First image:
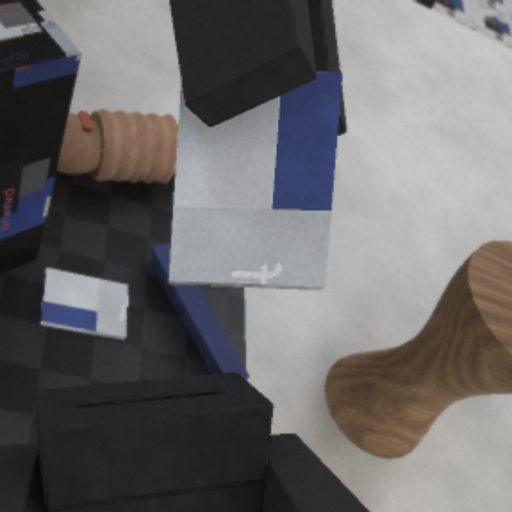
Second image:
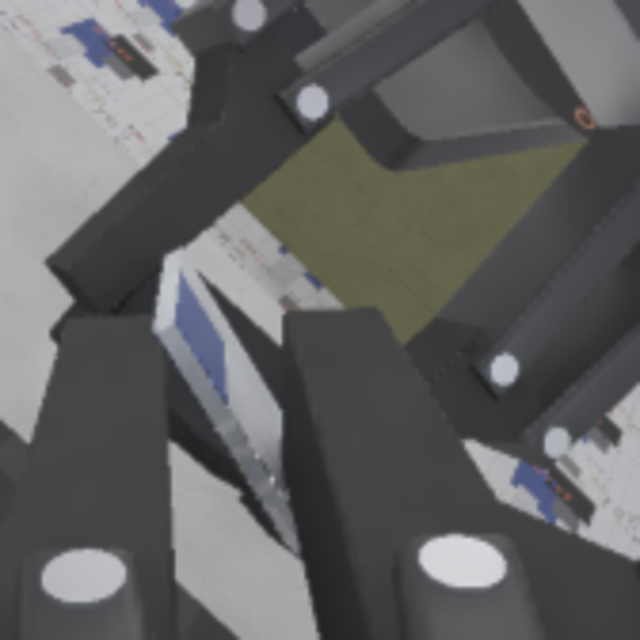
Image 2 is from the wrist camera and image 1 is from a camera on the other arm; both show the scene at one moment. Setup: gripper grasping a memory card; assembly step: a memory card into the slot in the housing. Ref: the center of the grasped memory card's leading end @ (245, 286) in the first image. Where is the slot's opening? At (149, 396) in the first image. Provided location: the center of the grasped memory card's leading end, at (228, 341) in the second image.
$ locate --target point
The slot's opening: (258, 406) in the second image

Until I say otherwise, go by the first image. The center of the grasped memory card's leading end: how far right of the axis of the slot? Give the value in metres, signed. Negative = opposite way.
0.0148

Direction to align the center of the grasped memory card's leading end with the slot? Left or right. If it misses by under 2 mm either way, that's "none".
Left

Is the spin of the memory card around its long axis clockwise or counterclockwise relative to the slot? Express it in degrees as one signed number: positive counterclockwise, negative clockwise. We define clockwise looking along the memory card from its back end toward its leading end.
-16.6

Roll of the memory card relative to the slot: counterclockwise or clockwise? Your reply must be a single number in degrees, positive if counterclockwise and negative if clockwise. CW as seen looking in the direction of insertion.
-16.6

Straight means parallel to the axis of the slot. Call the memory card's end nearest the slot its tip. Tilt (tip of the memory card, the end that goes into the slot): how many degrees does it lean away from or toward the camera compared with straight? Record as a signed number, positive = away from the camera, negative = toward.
-22.4°

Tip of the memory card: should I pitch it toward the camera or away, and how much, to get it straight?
Away, 22.4°

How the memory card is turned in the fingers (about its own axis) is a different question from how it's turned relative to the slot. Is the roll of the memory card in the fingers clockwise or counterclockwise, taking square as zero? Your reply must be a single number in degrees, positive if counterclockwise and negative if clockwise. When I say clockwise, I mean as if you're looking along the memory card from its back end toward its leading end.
29.1

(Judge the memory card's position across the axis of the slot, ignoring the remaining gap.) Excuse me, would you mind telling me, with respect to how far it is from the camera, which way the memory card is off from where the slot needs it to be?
Too far from the camera

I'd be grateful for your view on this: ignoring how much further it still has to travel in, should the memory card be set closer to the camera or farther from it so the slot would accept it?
closer
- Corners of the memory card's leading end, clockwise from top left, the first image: (168, 281), (325, 288), (321, 290), (168, 284)
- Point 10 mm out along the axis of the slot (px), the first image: (149, 338)
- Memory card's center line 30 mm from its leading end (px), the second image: (235, 433)
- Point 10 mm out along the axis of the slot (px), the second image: (290, 418)
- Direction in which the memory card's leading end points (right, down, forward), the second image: [0.03, -0.21, 0.98]
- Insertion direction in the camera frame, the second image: [-0.32, -0.04, 0.95]
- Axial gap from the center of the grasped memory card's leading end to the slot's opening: 0.0175 m
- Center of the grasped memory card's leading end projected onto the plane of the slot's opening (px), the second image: (177, 328)
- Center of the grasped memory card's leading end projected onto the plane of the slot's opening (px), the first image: (237, 389)

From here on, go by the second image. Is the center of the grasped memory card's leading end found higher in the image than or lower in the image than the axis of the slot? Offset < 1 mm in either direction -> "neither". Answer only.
Higher

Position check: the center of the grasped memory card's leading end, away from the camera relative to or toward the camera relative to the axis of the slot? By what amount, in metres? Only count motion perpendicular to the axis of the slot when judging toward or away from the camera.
Toward, 0.0141 m

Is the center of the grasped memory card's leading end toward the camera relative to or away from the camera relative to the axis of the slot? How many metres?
Toward, 0.0141 m
